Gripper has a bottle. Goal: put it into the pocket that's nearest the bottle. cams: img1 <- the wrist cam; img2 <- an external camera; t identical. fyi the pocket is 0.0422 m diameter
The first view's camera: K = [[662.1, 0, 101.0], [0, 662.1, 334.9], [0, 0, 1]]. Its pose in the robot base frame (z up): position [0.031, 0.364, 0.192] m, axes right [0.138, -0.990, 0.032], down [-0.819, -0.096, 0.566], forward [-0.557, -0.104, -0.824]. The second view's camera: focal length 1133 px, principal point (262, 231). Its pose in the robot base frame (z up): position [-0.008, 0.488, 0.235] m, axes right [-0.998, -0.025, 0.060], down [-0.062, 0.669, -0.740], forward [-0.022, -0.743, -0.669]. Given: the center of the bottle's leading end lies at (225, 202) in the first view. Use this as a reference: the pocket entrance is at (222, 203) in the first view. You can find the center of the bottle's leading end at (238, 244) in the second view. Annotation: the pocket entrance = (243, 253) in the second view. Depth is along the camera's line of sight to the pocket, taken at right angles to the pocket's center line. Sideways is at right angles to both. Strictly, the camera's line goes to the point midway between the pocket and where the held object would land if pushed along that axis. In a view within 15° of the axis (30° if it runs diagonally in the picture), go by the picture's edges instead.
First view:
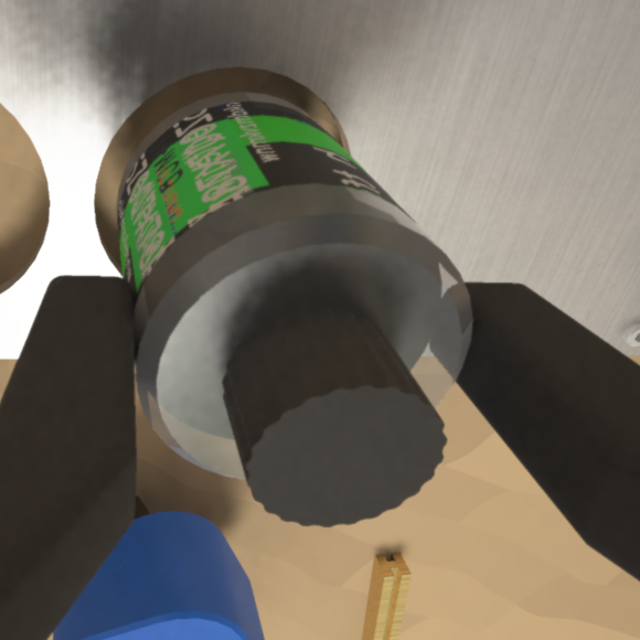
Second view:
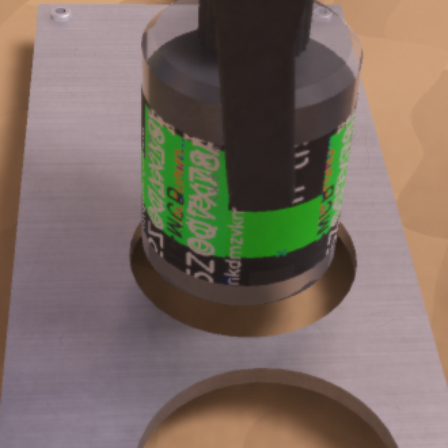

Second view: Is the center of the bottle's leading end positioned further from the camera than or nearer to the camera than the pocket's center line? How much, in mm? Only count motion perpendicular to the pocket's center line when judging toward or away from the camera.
0 mm

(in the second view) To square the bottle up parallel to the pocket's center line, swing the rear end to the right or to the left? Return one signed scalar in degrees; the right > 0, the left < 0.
0
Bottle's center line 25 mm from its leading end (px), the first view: (262, 281)
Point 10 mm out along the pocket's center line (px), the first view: (234, 229)
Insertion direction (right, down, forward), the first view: [-0.03, -0.57, 0.82]
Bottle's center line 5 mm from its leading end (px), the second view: (239, 224)
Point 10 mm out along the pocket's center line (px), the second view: (246, 212)
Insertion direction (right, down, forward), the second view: [-0.06, 0.74, 0.67]
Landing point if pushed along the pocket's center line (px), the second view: (237, 253)
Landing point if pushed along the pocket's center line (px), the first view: (223, 196)
